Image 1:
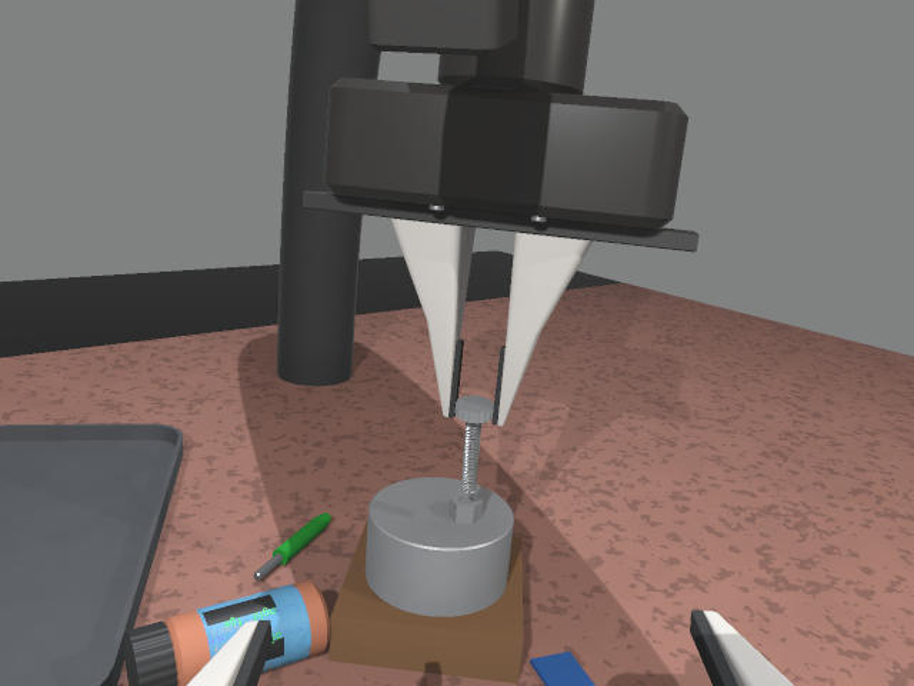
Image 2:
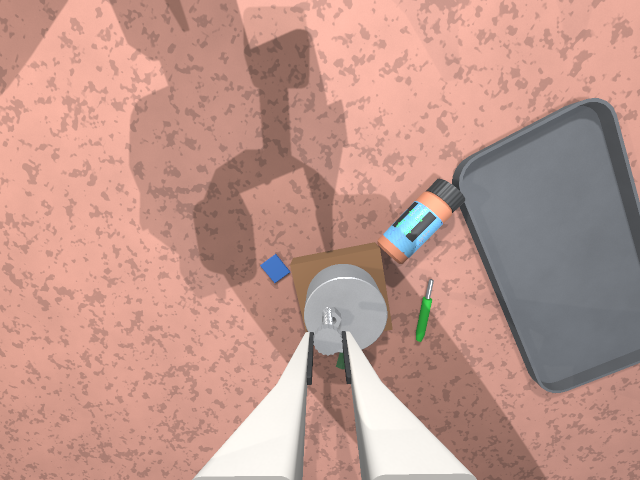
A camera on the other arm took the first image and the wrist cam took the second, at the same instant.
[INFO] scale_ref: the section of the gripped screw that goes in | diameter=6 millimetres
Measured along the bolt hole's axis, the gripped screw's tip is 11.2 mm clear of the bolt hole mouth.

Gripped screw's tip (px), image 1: [468, 489]
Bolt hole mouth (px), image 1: [466, 499]
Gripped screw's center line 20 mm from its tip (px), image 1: [472, 443]
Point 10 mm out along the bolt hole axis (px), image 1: [468, 476]
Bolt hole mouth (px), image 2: [331, 320]
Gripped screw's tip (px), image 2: [327, 311]
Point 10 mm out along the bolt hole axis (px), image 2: [332, 328]
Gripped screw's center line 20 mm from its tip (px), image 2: [327, 326]
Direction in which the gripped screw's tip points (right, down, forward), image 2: [0.02, -0.12, 0.99]
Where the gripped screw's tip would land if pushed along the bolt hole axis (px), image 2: [327, 303]
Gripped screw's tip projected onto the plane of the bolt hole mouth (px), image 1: [465, 515]
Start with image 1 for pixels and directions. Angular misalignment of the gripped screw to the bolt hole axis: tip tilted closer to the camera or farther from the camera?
Farther
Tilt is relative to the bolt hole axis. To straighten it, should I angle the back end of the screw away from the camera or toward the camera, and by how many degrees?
Away from the camera, 6 degrees
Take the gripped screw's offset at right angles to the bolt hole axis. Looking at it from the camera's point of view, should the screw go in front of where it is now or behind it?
behind
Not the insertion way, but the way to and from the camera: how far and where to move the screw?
13 mm farther from the camera
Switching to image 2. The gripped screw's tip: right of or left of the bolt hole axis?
Left
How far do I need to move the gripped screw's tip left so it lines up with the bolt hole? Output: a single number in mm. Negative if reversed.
-3
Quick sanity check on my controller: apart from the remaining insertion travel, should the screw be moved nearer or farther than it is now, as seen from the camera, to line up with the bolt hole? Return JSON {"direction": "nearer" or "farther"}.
{"direction": "farther"}
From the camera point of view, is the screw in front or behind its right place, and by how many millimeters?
In front, 13 mm
